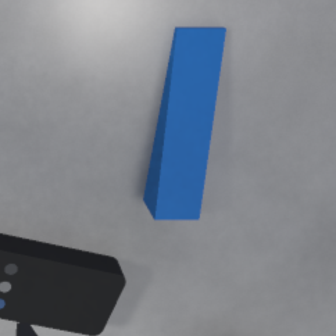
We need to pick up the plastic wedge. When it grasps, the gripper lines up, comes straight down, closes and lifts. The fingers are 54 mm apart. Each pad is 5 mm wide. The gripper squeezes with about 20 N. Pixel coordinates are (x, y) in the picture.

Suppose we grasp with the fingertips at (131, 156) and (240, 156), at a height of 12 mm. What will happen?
It's held firmly, and lifts cleanly.
